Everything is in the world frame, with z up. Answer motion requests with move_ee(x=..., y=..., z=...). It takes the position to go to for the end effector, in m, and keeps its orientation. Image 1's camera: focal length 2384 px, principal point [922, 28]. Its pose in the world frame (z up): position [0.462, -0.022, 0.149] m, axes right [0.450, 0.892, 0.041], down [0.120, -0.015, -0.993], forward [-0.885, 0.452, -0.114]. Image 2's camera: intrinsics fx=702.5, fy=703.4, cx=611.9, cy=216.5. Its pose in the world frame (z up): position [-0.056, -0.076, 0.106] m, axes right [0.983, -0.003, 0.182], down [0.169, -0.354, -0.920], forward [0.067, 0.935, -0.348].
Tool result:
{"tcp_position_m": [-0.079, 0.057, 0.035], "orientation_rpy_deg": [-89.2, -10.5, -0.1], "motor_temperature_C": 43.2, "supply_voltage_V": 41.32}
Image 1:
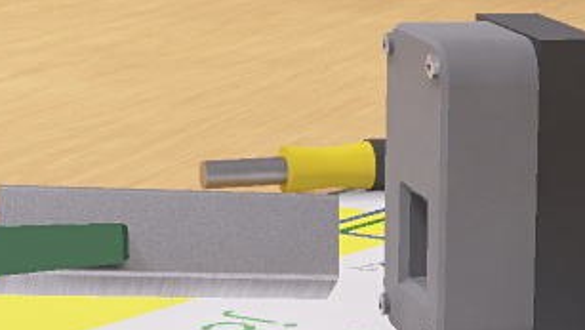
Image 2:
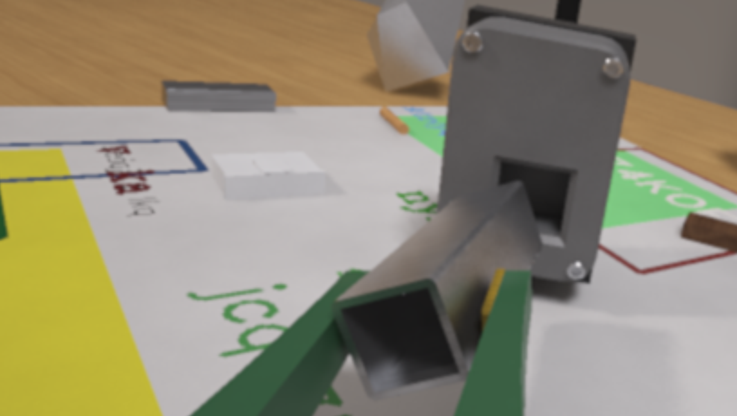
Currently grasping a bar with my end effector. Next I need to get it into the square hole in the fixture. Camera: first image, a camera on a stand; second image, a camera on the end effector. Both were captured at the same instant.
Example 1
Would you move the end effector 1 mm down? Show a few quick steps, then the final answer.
Now at [-0.079, 0.057, 0.035]
Move by [0.000, 0.000, -0.001]
x: -0.079 + 0.000 = -0.079
y: 0.057 + 0.000 = 0.057
z: 0.035 - 0.001 = 0.034
Answer: move_ee(x=-0.079, y=0.057, z=0.034)
